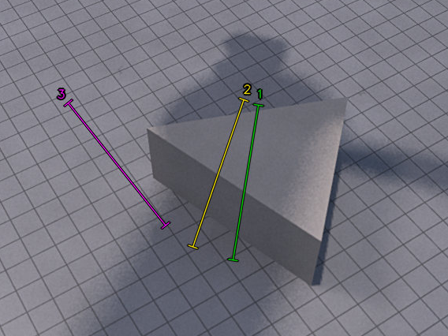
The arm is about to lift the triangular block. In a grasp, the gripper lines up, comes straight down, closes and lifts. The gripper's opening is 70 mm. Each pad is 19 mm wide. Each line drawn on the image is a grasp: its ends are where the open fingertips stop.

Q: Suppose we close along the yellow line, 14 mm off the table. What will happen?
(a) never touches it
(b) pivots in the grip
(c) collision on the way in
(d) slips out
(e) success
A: e
